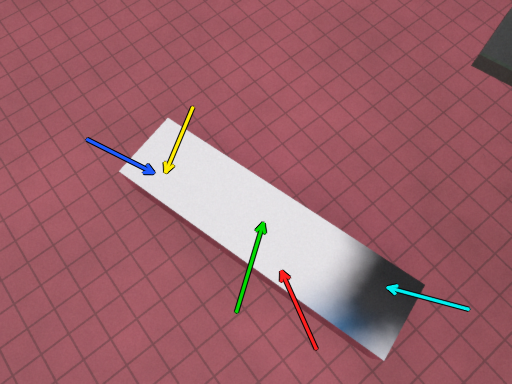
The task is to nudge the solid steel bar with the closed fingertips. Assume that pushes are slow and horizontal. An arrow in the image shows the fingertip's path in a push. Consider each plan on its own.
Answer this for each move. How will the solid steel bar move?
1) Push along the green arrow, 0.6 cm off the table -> It slides along with almost no turn.
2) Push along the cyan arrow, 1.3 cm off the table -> It slides along with almost no turn.
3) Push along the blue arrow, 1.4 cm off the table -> It slides along with almost no turn.
